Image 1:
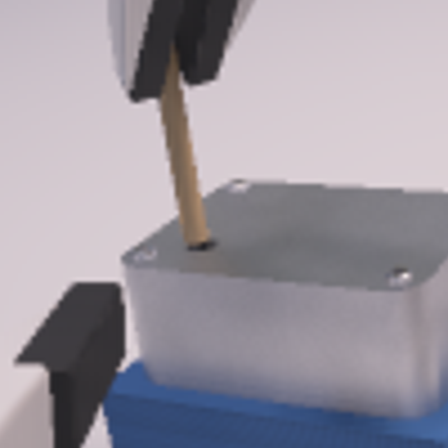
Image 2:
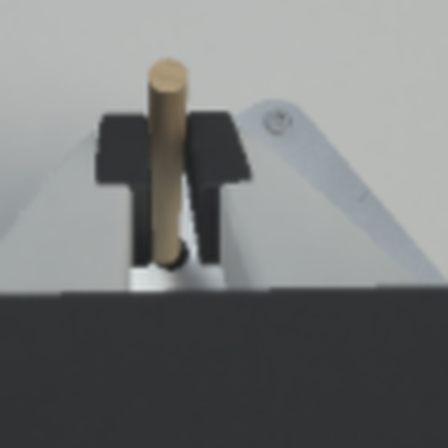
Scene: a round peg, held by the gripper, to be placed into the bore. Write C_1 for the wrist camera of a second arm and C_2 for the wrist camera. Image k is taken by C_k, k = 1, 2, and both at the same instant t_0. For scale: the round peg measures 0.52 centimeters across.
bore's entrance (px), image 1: (202, 245)
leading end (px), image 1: (196, 239)
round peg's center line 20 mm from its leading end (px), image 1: (179, 147)
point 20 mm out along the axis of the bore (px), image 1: (185, 154)
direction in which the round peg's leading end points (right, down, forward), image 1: [0.13, 0.92, 0.37]
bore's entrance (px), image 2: (170, 252)
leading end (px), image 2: (163, 248)
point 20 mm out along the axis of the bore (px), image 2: (171, 200)
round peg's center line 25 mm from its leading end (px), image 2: (165, 181)
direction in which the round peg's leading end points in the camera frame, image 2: [0.00, 0.53, 0.85]
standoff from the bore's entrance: 1.7 mm
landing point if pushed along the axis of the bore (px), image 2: (163, 253)
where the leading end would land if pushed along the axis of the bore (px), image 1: (197, 246)

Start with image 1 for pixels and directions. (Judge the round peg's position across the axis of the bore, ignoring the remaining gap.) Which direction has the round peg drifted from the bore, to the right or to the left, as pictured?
It has drifted to the left.

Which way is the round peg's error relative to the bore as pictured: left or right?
Left
